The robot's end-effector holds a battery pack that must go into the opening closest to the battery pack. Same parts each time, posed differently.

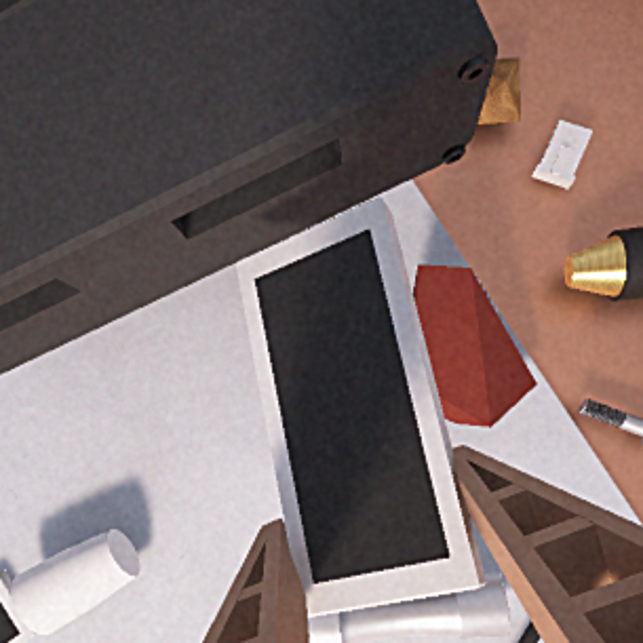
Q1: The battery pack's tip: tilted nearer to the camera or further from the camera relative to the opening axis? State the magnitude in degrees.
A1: Further, 11°

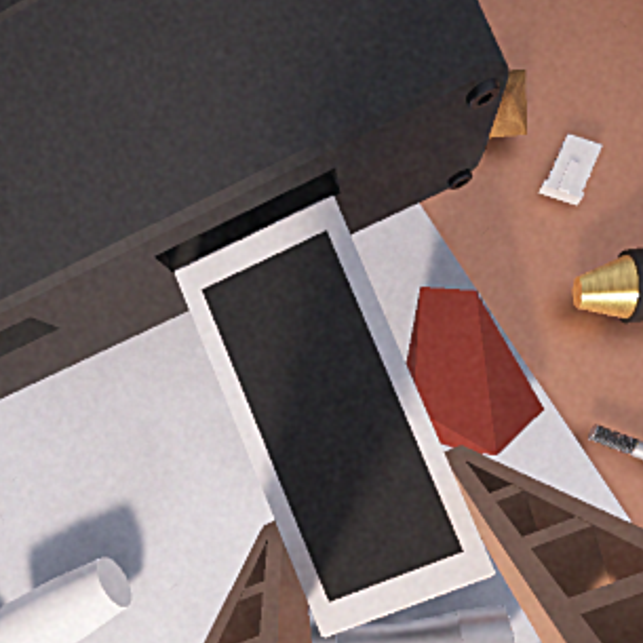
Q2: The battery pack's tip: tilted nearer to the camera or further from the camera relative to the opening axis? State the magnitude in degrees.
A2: 0°
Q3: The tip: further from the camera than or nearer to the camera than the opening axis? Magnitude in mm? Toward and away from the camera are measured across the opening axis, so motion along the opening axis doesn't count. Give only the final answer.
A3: 0.0 mm

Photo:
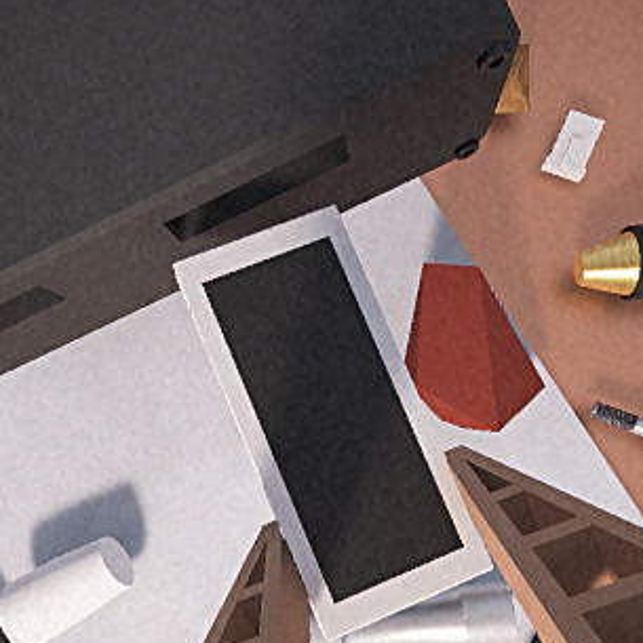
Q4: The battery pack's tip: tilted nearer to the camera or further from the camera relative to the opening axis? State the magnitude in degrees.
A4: Further, 2°
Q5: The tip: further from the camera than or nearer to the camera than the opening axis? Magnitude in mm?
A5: Further, 0.4 mm

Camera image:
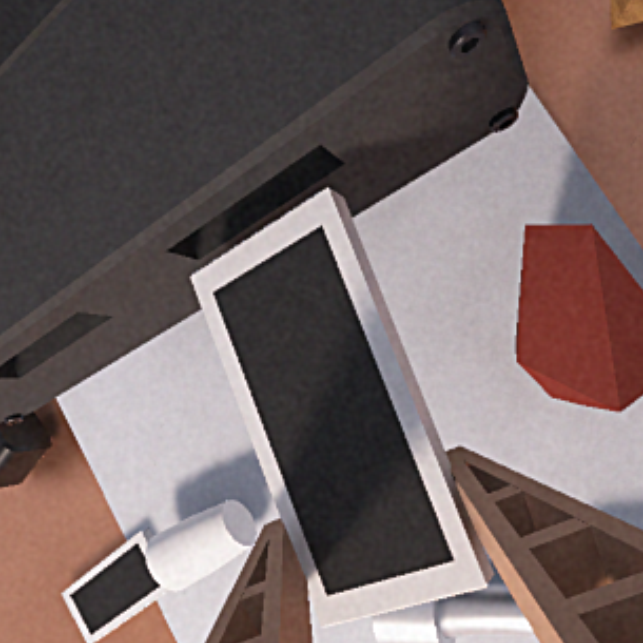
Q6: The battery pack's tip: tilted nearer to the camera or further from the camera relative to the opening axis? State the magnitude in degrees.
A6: 0°
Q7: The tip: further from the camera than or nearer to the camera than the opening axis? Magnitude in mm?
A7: Nearer, 0.3 mm

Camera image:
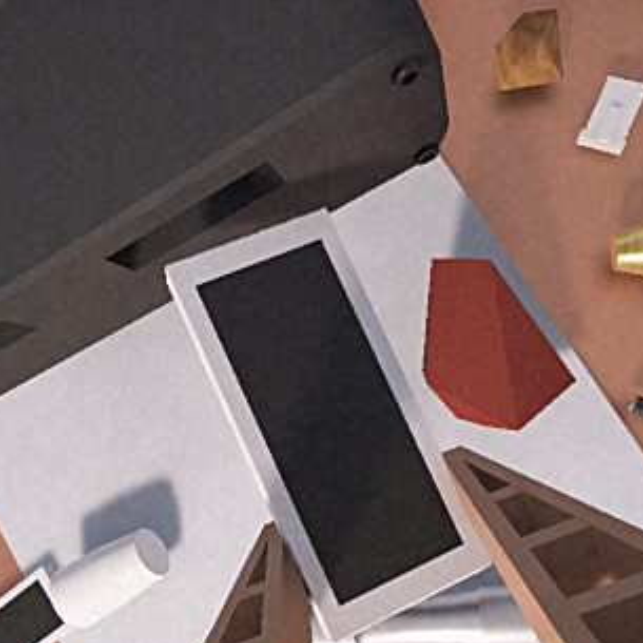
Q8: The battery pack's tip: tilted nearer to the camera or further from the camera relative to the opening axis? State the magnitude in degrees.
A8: 0°
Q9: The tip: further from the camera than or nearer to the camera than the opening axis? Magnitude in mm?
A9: Nearer, 1.5 mm

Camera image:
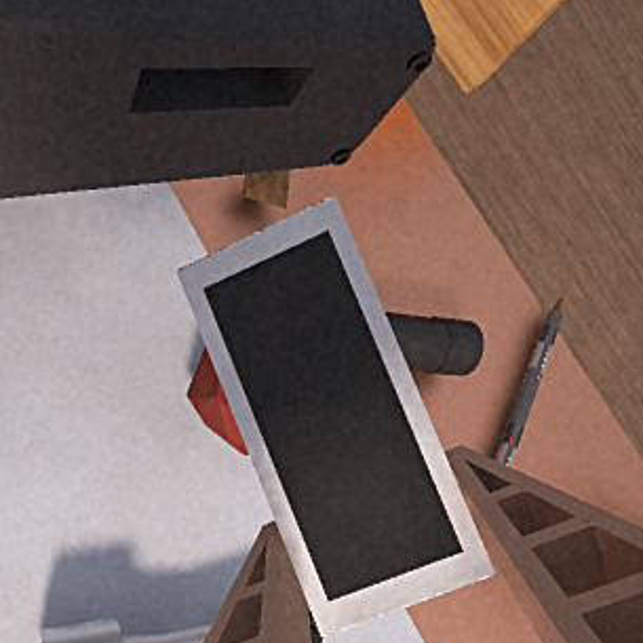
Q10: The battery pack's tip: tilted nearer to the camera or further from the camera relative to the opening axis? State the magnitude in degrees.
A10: Further, 2°

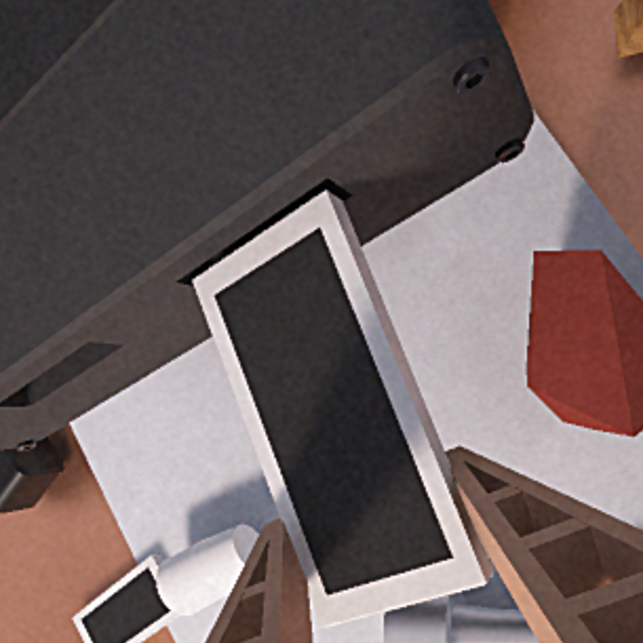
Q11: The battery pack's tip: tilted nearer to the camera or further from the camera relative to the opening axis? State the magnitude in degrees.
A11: 0°
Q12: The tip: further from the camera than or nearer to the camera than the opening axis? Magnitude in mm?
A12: 0.0 mm

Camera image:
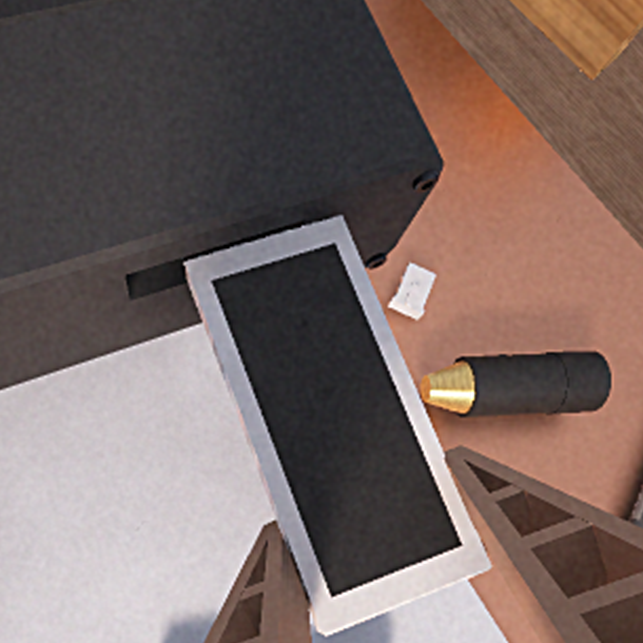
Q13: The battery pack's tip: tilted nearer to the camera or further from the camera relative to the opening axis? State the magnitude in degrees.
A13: Further, 3°
